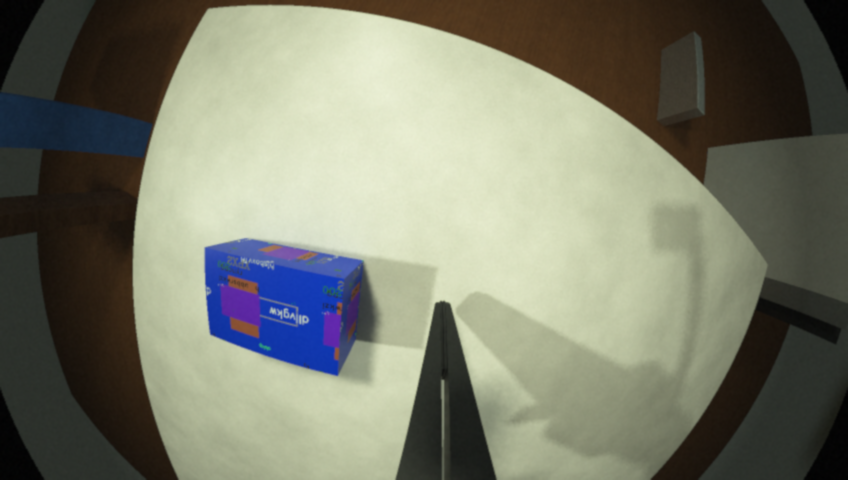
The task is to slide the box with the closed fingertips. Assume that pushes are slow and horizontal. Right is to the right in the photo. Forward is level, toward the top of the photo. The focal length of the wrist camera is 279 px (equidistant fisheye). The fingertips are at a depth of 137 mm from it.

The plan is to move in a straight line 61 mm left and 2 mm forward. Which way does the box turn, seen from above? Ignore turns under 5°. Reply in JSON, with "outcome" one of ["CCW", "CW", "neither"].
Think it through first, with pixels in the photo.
The push goes from [441, 308] to [324, 301].
In the photo, it goes mostly left.
The center of mass is at [282, 299].
The push's line passes through the center of mass.
Pushing left, through the center of mass, slides it with almost no turn.
Answer: {"outcome": "neither"}
